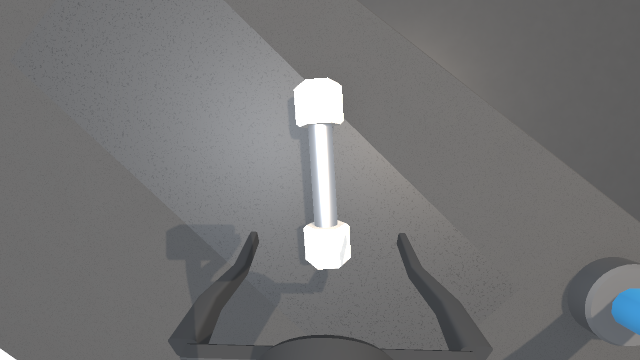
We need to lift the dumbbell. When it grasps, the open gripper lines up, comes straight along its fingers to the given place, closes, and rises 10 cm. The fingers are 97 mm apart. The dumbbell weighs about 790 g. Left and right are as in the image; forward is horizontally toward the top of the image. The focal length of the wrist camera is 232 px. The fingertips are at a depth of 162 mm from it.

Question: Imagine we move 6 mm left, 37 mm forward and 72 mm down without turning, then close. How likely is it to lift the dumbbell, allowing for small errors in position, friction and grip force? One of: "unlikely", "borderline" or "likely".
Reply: borderline

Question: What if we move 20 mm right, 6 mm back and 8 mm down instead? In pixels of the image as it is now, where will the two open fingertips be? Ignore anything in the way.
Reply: (288, 241) and (421, 243)

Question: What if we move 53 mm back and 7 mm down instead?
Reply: (262, 301) and (392, 304)

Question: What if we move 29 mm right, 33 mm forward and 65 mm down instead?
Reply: (306, 181) and (408, 182)

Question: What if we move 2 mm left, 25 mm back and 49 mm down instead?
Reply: (272, 245) and (378, 246)

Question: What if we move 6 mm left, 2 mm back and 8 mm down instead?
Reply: (254, 236) and (386, 237)

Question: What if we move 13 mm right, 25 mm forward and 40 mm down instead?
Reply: (286, 193) and (400, 194)

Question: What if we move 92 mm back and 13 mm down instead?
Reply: (265, 345) and (389, 348)

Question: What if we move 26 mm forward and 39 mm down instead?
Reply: (271, 193) and (384, 193)
